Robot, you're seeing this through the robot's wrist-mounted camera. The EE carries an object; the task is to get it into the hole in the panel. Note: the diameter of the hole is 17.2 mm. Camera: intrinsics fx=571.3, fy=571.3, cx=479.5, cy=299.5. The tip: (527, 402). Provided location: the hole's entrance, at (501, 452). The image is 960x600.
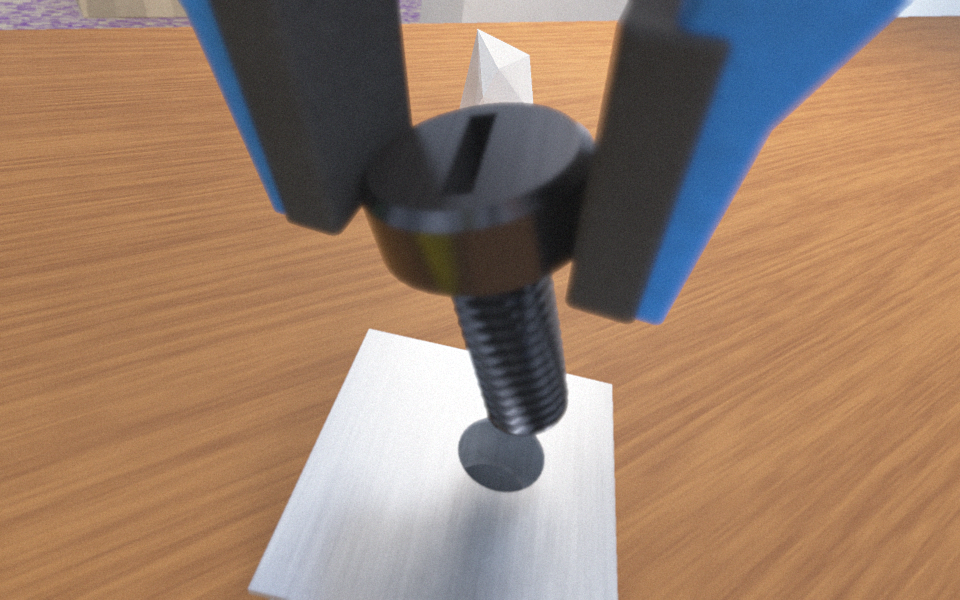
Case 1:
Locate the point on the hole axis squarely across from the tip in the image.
(512, 415)
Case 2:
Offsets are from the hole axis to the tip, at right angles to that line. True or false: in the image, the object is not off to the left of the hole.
True
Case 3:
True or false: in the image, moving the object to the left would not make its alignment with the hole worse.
True
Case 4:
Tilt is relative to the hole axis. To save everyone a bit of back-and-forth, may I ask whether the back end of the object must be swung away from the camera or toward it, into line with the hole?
Away
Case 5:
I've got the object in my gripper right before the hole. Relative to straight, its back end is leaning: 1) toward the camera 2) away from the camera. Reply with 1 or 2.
1
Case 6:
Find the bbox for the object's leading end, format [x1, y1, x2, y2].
[488, 372, 566, 435]
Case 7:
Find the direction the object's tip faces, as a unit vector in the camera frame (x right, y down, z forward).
[0.19, 0.73, 0.65]
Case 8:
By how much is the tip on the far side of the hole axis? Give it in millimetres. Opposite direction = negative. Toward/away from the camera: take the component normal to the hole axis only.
3.9
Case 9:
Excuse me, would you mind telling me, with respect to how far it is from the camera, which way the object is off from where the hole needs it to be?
Too far from the camera
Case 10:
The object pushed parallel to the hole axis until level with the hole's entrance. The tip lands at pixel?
(515, 439)
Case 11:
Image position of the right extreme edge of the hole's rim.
(544, 467)
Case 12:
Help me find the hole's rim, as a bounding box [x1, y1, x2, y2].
[457, 416, 545, 492]
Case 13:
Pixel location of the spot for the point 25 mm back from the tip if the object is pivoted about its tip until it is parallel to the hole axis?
(560, 300)
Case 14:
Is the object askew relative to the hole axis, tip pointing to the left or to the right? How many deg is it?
19° right
